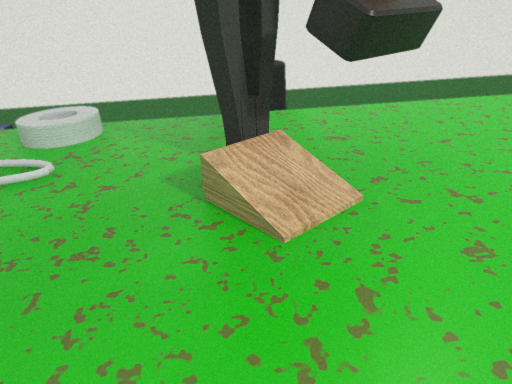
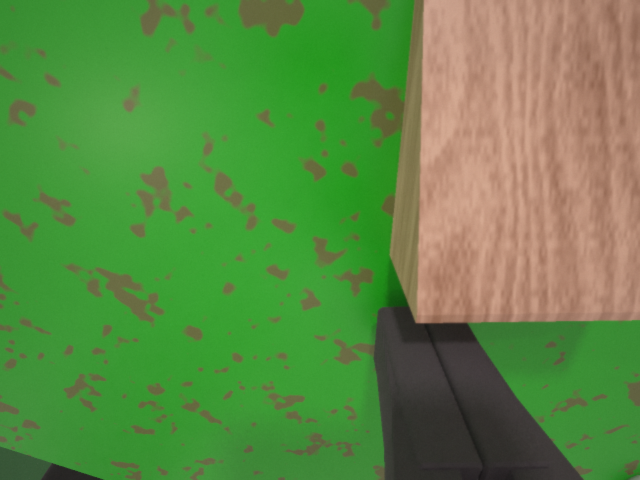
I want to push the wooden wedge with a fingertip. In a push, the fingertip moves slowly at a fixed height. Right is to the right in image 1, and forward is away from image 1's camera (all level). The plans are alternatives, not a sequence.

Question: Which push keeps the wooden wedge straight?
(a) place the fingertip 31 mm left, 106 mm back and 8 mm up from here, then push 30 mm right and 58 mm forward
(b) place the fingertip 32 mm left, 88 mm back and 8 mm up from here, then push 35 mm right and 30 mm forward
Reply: (b)

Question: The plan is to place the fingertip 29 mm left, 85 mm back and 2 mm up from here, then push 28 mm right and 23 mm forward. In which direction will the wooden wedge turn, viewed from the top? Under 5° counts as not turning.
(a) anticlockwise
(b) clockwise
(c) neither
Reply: c

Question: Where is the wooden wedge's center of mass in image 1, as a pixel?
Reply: (270, 179)

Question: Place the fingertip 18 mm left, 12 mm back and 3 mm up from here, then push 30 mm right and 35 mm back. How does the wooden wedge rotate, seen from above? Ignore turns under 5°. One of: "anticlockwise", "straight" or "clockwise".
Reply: straight

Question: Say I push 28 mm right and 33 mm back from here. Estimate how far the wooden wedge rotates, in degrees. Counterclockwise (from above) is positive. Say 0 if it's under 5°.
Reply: -31

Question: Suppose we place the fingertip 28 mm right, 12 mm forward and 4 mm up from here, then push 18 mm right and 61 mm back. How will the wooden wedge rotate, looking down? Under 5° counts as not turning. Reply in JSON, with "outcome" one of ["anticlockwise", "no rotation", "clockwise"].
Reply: {"outcome": "clockwise"}

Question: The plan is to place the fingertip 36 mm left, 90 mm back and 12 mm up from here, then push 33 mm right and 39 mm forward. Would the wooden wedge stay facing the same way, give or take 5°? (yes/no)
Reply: no
